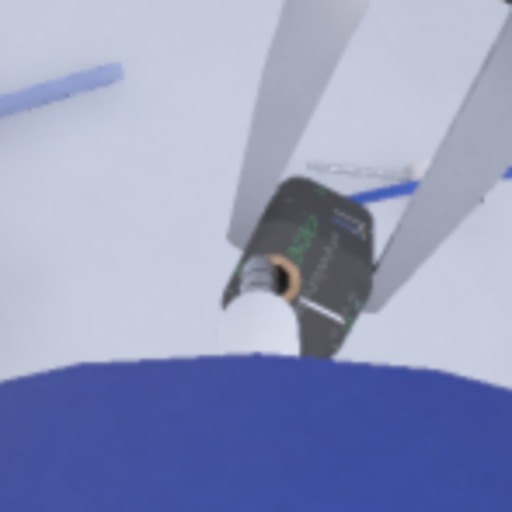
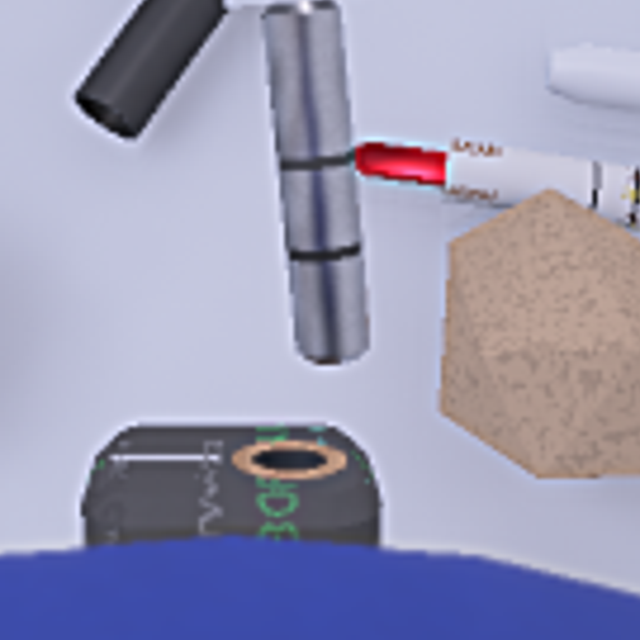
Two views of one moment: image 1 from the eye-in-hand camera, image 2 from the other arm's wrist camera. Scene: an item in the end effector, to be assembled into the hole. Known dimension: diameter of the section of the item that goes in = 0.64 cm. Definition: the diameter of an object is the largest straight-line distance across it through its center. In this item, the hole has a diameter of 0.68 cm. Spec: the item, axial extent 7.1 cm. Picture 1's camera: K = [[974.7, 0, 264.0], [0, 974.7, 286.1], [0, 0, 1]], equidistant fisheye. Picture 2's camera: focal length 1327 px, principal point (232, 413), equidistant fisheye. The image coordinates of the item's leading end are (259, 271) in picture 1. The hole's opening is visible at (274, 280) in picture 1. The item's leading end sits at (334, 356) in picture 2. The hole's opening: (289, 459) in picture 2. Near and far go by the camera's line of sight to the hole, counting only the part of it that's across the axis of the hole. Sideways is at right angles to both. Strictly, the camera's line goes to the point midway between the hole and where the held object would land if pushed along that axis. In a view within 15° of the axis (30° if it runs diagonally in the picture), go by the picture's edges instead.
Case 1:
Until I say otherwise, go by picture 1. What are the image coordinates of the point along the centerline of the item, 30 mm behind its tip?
(258, 328)

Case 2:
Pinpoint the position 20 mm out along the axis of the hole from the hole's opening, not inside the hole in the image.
(261, 314)

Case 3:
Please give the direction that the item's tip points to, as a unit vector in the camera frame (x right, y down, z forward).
[0.00, -0.30, 0.95]

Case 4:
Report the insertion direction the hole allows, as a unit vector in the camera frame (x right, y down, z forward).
[0.12, -0.30, 0.95]

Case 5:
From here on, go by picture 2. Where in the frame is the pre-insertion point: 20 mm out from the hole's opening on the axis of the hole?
(292, 236)

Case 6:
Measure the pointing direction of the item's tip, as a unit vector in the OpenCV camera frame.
[0.11, 0.94, 0.33]

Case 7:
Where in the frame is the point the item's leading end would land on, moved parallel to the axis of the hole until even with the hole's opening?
(331, 473)

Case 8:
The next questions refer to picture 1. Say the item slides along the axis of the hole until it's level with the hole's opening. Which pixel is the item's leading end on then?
(266, 256)

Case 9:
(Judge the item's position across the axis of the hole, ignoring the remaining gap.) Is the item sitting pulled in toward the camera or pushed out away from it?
Pulled in toward the camera, 4.0 mm.

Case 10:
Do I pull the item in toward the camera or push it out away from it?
Push it out away from the camera, 4.0 mm.
